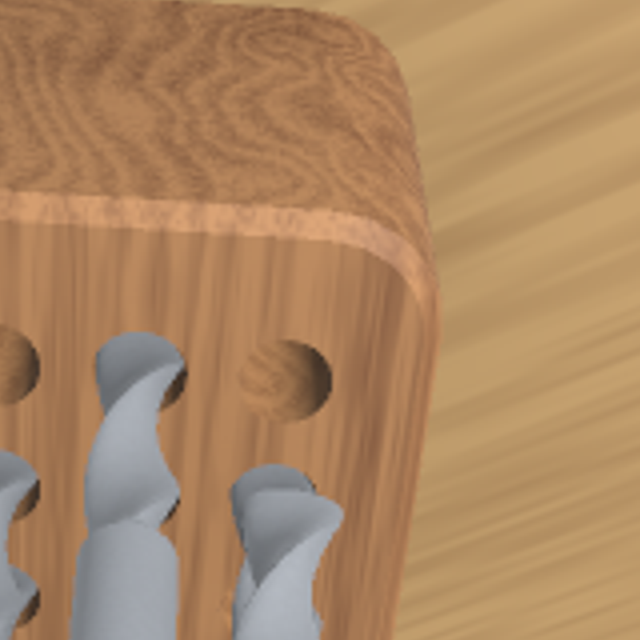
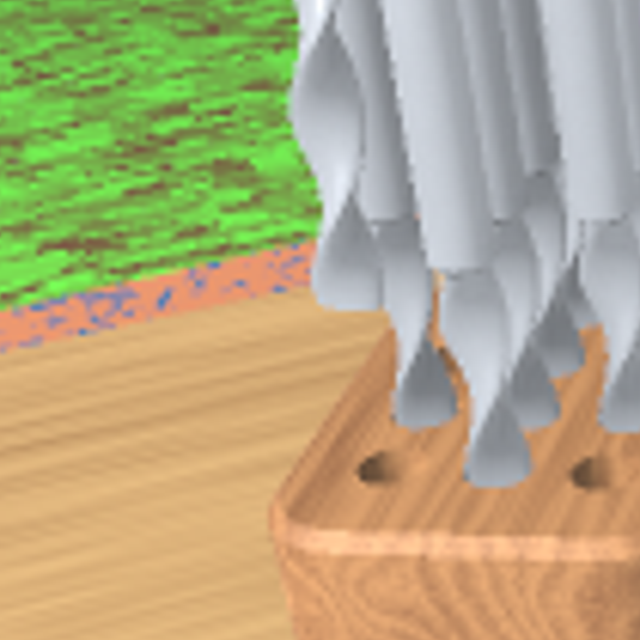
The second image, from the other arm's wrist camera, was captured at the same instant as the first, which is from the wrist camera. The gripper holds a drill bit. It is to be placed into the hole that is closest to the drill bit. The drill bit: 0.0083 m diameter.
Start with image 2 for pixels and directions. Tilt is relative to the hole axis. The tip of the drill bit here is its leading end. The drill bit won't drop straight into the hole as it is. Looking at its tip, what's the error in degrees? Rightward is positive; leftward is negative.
-4°

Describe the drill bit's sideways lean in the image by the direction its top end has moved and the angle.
Right, 4°

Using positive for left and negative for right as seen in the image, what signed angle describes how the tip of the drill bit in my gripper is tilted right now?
4°

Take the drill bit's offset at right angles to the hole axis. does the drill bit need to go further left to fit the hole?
no

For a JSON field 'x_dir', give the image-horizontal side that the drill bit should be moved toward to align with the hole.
right

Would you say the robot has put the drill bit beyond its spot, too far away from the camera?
No

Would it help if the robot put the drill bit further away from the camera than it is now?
Yes
